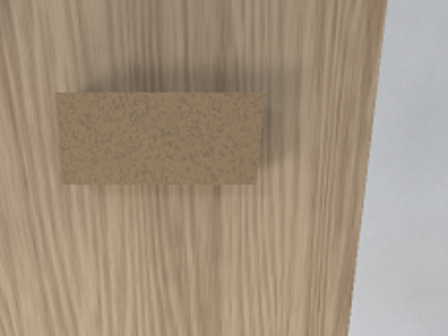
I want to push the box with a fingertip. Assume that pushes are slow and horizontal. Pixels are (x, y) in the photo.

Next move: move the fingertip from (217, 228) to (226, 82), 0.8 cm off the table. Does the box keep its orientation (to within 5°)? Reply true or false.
false
